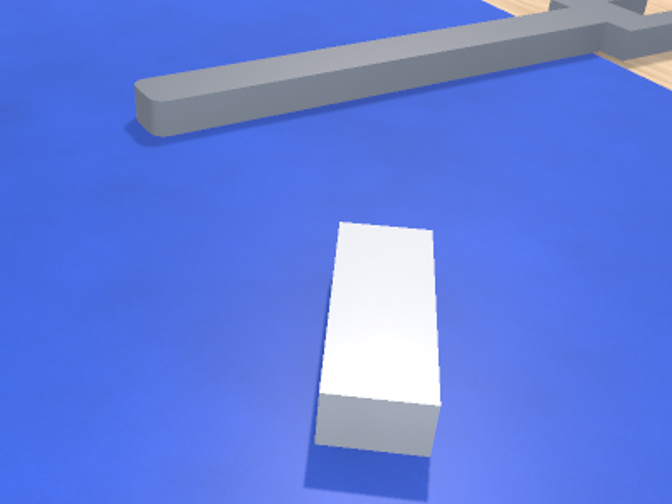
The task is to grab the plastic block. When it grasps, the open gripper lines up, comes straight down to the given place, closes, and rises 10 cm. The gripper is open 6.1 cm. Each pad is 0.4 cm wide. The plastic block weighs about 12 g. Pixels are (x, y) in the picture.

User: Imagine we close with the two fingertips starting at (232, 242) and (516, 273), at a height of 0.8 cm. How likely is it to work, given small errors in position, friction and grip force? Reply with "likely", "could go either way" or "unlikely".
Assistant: likely
